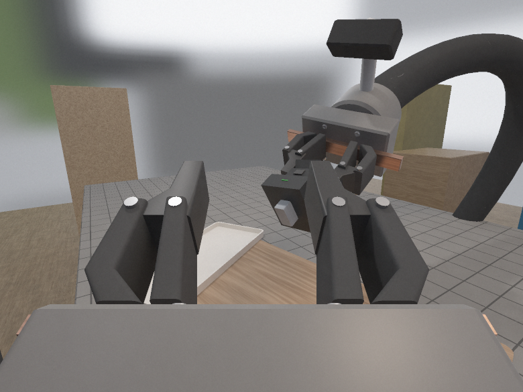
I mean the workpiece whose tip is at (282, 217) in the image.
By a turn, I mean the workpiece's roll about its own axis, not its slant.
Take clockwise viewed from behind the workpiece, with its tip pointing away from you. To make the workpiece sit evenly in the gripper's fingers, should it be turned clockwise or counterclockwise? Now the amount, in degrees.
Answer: 17.5° counterclockwise

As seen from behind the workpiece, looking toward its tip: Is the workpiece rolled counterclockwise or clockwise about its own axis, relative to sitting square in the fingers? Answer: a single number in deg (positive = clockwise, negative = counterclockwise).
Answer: 17.5

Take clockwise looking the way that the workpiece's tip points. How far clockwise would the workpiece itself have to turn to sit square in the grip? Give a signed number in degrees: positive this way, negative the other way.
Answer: -17.5
